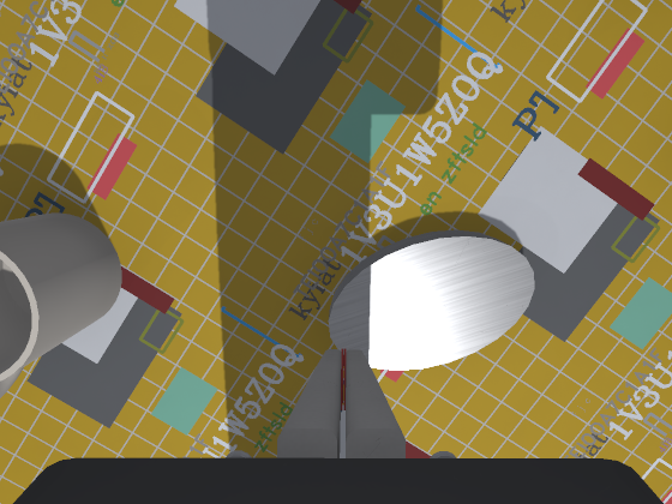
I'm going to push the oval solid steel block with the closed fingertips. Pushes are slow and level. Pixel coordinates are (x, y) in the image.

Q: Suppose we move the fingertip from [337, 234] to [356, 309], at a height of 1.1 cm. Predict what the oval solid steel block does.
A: It slides, and turns counterclockwise by about 20° (seen from above).
